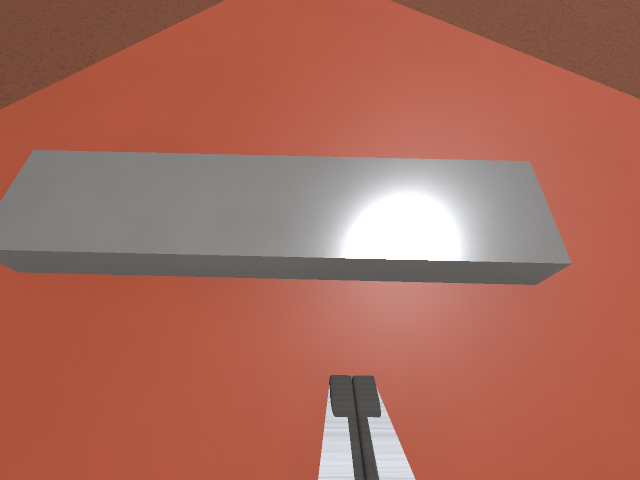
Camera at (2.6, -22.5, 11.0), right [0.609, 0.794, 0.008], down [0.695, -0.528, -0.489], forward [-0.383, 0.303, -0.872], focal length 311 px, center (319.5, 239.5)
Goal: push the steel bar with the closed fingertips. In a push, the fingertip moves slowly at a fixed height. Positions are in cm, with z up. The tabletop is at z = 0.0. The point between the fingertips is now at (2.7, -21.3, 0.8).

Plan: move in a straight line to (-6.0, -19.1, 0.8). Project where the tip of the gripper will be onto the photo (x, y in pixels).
(257, 174)

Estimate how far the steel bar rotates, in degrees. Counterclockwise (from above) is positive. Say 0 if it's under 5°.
0
